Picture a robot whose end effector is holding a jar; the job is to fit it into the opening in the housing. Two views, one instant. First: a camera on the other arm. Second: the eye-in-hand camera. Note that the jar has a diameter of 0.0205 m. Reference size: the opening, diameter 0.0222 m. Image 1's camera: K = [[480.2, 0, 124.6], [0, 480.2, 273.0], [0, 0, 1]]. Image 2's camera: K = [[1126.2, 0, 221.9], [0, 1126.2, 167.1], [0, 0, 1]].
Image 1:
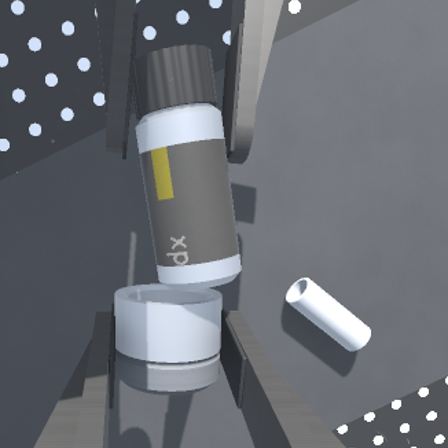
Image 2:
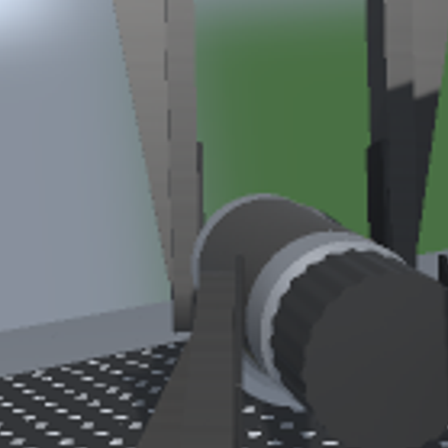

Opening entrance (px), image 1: (167, 293)
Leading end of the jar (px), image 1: (200, 282)
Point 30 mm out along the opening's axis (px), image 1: (169, 181)
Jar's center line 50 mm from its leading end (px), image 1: (171, 75)
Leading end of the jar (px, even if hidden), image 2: (256, 260)
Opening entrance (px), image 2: (300, 316)
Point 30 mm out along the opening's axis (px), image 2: (333, 373)
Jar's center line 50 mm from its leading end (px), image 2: (379, 354)
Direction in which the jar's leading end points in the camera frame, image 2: [-0.23, -0.12, 0.97]
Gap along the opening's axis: 4.8 mm
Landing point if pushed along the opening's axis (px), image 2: (253, 254)
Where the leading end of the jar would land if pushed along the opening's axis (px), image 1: (200, 300)

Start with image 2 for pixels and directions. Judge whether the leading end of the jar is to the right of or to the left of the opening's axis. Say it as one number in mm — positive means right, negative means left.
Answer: -7.4

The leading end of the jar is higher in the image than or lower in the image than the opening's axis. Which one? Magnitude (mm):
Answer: Higher, 9.8 mm

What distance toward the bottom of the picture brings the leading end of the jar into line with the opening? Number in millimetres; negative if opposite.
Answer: 9.8

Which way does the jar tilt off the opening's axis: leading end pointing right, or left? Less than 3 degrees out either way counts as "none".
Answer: Left

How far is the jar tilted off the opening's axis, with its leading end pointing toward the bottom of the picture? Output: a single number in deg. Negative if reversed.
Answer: -0.5

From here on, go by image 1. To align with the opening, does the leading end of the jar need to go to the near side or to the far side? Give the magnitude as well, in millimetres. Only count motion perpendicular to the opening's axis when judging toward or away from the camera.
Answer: Far side, 8.9 mm

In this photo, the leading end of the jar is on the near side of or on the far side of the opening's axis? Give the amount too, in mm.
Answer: Near side, 8.9 mm
